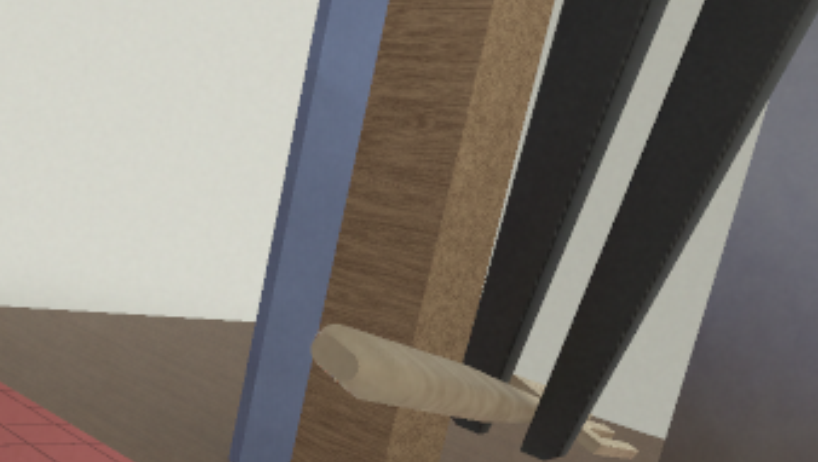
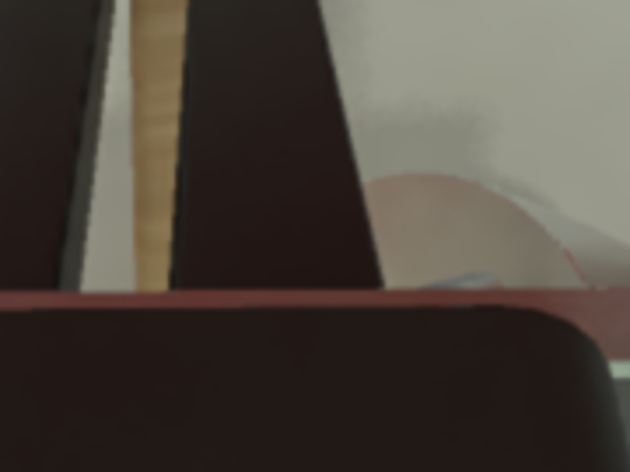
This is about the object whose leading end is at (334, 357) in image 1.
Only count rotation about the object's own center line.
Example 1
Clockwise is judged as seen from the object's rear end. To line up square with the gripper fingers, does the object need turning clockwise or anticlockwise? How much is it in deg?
18 deg clockwise

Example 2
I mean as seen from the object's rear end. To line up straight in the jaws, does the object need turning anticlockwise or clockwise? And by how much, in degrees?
18 deg clockwise

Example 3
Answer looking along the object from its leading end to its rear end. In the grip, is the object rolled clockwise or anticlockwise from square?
clockwise

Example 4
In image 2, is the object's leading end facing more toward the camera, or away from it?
away

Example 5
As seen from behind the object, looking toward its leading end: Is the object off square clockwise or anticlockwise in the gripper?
anticlockwise
